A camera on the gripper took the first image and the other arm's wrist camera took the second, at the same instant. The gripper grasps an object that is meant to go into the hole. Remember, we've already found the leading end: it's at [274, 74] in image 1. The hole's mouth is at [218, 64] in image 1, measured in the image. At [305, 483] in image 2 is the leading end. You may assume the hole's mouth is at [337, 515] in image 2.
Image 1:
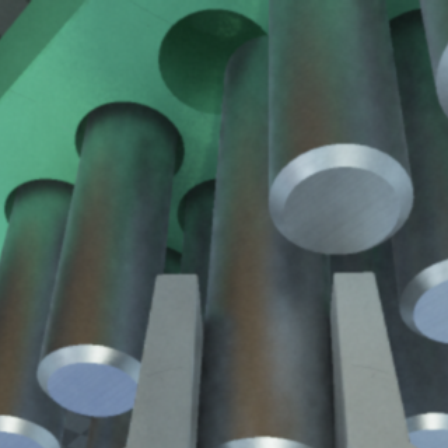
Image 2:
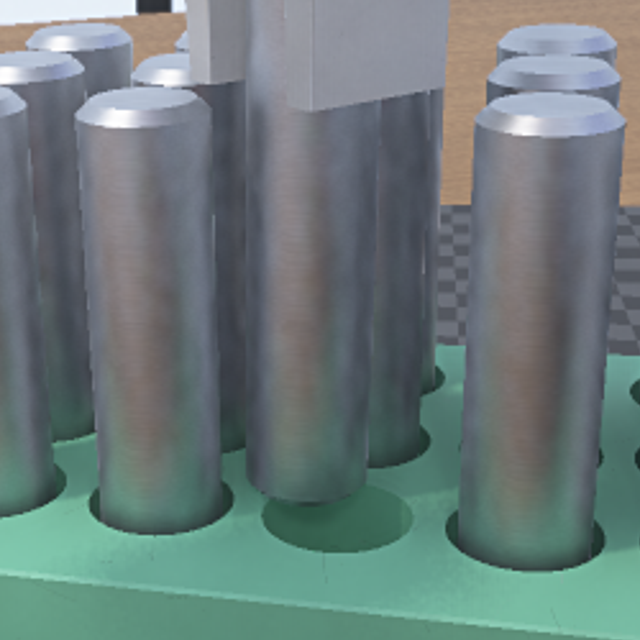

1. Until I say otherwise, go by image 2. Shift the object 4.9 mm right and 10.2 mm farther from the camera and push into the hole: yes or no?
No. That move goes the wrong way. Move the object 4.9 mm right and 10.2 mm closer to the camera. Then guide it straight in.
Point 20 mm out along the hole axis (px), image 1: [214, 127]
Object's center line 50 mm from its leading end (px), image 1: [269, 253]
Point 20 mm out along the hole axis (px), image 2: [337, 398]
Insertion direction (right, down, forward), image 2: [0.04, 0.93, 0.37]
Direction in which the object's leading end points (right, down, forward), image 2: [0.02, 0.92, 0.38]
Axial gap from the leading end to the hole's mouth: 0.3 mm
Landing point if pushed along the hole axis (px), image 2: [305, 485]
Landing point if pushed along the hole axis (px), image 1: [274, 73]
